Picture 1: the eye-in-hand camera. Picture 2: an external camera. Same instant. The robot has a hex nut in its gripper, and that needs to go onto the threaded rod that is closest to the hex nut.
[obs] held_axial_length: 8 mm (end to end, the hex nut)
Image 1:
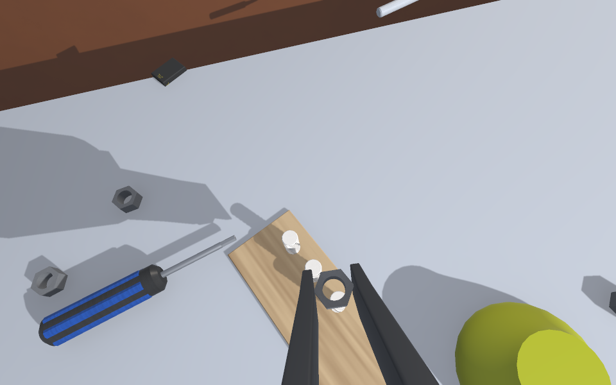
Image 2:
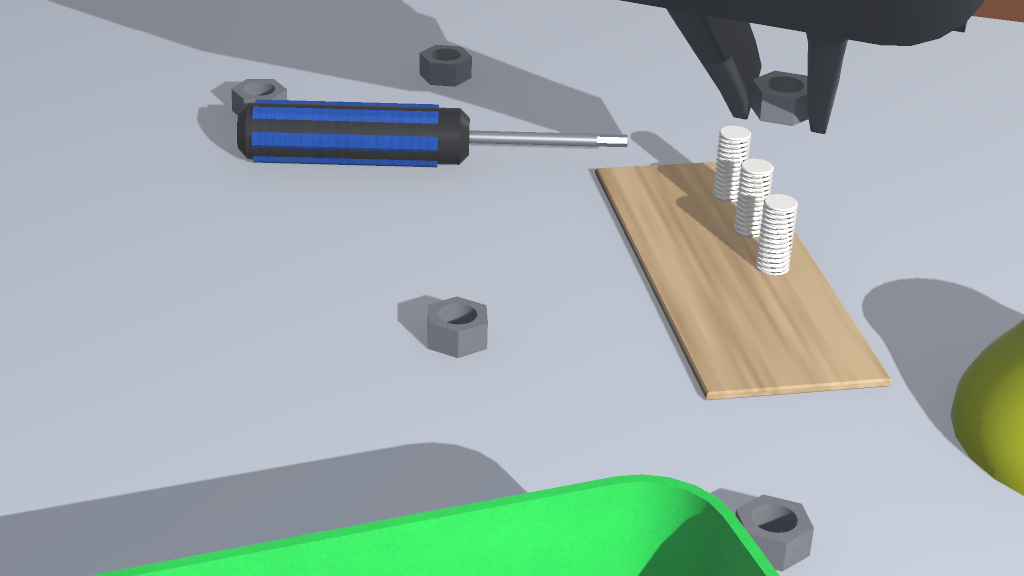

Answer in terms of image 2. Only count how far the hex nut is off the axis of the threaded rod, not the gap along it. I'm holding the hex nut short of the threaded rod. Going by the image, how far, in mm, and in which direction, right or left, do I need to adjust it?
3 mm, right

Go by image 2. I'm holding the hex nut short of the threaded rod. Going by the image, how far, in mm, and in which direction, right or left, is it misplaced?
3 mm, left

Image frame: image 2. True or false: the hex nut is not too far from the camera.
False

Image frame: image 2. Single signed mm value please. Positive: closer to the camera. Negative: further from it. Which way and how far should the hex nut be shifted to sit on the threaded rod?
2
